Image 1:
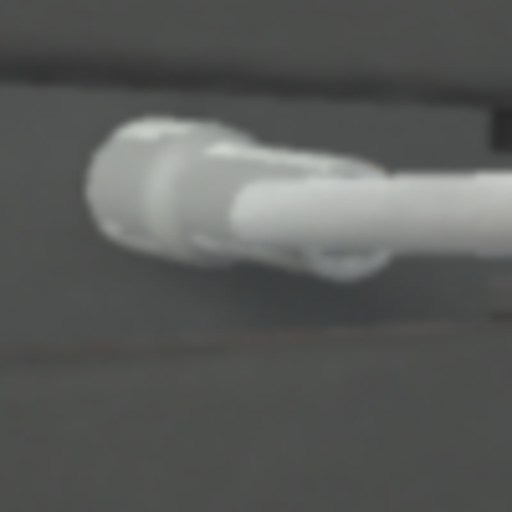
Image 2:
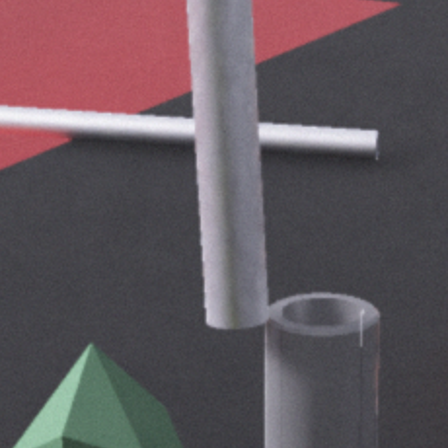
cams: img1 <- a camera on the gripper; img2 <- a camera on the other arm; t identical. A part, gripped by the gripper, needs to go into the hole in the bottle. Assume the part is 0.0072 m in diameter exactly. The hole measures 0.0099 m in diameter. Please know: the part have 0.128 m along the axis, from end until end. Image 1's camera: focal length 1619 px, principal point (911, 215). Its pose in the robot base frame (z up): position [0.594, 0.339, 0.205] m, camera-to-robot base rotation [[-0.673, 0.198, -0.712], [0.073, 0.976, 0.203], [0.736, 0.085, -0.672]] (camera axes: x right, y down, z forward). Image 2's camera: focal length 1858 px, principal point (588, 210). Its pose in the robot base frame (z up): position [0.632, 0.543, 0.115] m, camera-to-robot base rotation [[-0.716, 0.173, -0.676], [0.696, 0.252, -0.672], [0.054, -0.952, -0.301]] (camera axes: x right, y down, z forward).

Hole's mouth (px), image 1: (351, 220)
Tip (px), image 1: (263, 215)
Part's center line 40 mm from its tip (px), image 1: (458, 215)
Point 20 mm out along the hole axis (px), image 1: (446, 236)
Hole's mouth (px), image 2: (322, 311)
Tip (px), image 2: (238, 319)
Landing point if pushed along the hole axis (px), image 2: (238, 323)
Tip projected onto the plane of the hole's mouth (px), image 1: (261, 214)
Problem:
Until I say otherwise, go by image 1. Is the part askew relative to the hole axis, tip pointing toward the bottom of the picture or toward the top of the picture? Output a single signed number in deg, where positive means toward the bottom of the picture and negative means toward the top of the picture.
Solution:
4.6
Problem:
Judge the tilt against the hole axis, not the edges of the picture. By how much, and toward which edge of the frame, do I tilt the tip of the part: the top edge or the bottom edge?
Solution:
4.6° toward the top edge
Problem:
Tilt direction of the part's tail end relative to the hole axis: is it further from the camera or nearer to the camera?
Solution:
Nearer
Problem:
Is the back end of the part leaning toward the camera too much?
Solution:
Yes
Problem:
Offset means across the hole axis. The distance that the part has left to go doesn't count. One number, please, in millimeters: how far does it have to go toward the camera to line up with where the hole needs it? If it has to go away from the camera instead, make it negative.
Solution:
-10.6 mm
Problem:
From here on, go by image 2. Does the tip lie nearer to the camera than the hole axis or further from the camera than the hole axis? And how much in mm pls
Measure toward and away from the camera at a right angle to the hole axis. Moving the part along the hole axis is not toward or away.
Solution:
Nearer, 3.7 mm
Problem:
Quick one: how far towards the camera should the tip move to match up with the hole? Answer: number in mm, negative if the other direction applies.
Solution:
-3.7
